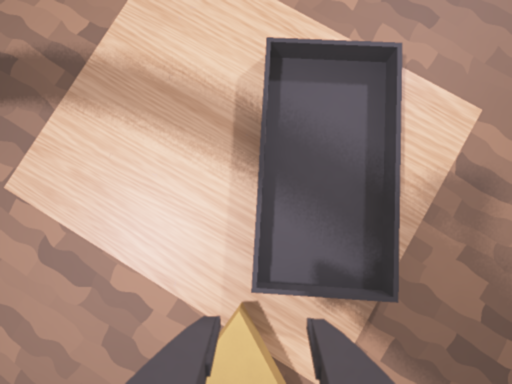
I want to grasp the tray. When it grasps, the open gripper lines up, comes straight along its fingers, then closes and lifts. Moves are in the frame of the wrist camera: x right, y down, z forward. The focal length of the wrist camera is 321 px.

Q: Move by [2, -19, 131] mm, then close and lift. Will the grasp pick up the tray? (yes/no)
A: yes

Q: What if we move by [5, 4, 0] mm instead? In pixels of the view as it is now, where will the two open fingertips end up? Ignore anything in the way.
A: [231, 330] and [317, 332]

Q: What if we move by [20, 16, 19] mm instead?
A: [266, 338] and [341, 340]
